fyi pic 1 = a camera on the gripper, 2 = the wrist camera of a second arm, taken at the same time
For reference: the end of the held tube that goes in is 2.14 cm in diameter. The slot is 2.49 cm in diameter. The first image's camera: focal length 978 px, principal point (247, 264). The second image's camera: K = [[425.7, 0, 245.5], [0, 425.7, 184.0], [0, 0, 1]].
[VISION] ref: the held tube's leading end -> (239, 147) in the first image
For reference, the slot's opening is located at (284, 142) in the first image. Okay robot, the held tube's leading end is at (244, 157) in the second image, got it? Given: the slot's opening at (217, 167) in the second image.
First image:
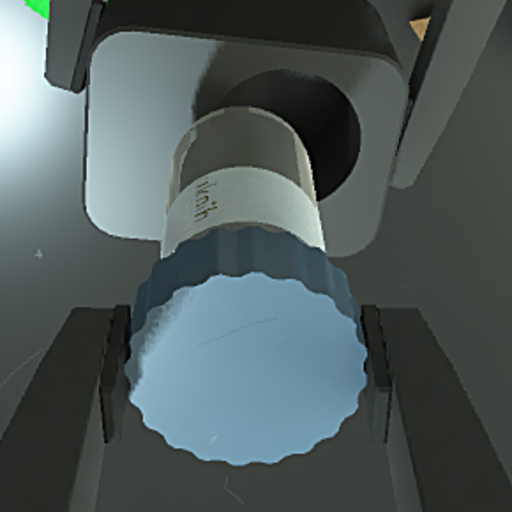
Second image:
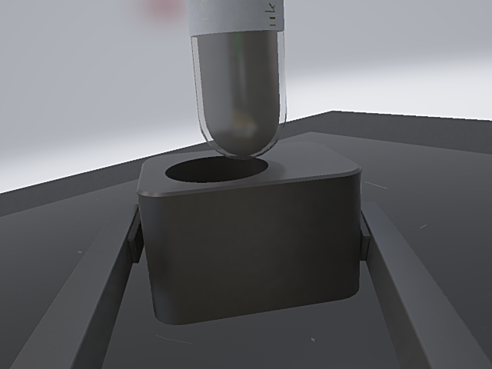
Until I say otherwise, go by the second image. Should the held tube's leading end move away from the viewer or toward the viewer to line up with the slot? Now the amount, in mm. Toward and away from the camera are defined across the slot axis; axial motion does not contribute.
toward, 2 mm
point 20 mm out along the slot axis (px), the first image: (291, 201)
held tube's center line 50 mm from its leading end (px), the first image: (245, 330)
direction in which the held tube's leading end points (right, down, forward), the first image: [-0.02, -0.53, 0.85]
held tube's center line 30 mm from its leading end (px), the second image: (236, 27)
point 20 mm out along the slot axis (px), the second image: (209, 82)
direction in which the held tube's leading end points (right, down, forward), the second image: [0.06, 0.95, 0.29]
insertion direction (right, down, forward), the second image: [0.06, 0.95, 0.29]
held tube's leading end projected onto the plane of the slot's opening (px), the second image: (245, 163)
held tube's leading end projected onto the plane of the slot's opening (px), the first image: (239, 143)
